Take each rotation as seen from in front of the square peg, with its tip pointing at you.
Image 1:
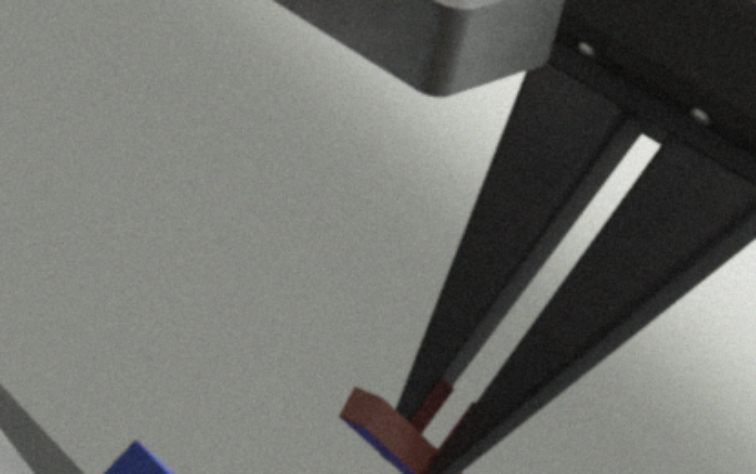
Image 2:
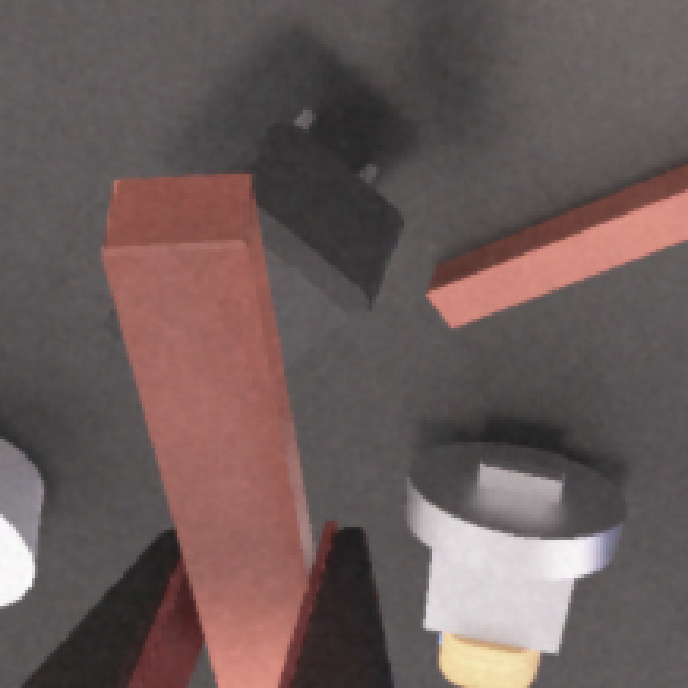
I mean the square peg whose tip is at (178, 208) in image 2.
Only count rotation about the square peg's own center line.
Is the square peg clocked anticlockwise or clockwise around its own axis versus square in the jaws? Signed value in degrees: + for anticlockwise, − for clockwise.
+11
